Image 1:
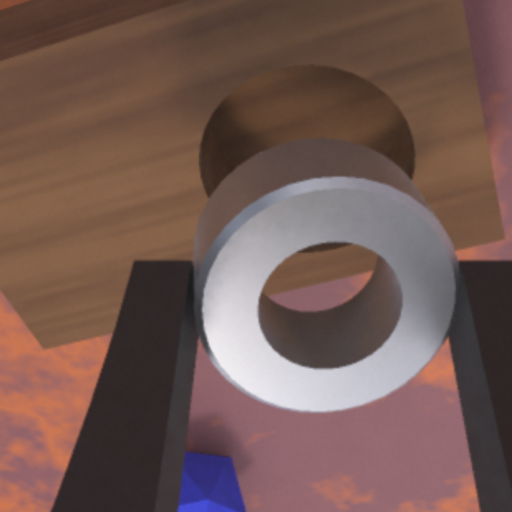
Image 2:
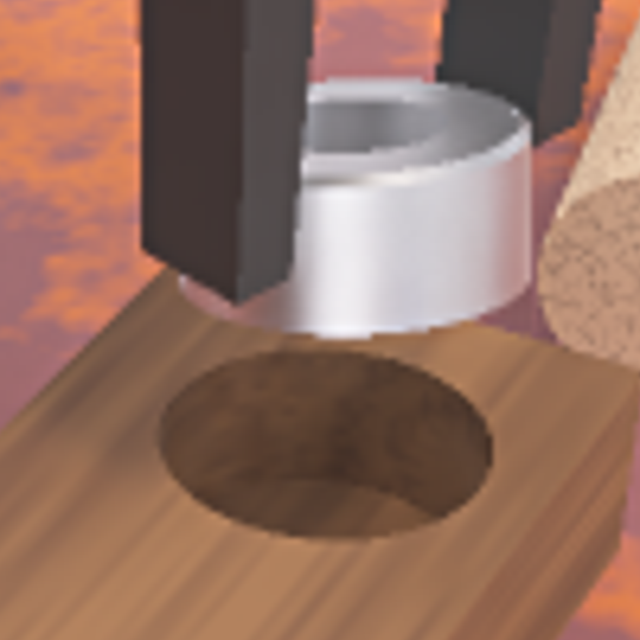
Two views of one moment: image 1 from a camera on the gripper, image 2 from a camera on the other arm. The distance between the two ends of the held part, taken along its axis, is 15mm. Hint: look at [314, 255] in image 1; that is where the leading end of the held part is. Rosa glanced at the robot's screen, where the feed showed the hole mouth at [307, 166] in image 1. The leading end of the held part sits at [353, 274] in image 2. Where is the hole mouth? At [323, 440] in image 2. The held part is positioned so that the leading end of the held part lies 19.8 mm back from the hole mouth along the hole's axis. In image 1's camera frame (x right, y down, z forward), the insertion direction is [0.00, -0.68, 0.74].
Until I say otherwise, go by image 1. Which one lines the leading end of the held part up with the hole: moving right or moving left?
left
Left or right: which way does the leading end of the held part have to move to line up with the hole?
left
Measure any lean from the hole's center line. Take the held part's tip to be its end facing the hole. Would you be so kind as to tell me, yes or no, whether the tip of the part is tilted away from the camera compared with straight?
Yes
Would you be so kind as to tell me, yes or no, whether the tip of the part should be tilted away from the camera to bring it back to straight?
No
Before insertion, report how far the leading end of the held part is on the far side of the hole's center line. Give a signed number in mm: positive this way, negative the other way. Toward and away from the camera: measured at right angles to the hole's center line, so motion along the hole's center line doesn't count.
1.6
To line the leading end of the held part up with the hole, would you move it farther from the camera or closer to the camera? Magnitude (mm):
closer, 1.6 mm
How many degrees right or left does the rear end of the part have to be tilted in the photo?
7.0° left.
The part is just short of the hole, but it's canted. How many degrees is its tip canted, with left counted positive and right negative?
+7.0°
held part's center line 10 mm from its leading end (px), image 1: [324, 289]
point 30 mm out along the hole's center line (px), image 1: [309, 295]
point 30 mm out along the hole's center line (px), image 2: [342, 178]
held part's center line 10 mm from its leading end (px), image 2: [352, 173]
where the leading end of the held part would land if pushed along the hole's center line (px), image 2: [341, 443]
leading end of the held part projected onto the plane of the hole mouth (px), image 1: [312, 175]
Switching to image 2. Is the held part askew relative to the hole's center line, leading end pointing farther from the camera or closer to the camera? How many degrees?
closer, 12.8°
